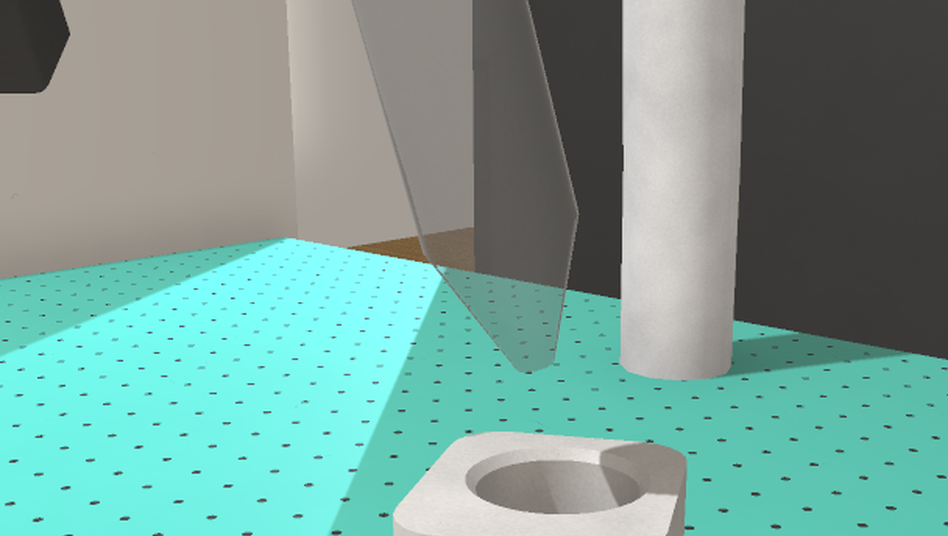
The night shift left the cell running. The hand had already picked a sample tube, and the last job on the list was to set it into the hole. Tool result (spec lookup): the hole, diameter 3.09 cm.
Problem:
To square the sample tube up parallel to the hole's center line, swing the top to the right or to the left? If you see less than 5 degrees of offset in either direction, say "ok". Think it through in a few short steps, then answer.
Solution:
Tip at [535, 365]
50 mm back along its center line: [464, 95]
If it were straight, that would be at [537, 85]
The difference has a component of 71.6 px to the left
At about 5.83 px/mm, that's 71.6 / 5.83 = 12.3 mm
Its top leans asin(12.3 / 50) = 14° that way, so its tip points to the right
Answer: right
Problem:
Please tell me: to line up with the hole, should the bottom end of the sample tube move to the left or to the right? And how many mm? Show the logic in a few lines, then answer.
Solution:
Tip at [535, 365], hole at [557, 478]
Gap along the axis ≈ 21.8 mm
Pushed straight in, it lands at [534, 476]
Its miss has a component of 23.2 px to the left
Scale that way ≈ 5.32 px/mm
Offset = 23.2 / 5.32 = 4.4 mm
Answer: 4.4 mm right
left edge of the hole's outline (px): [475, 477]
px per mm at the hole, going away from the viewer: 1.9
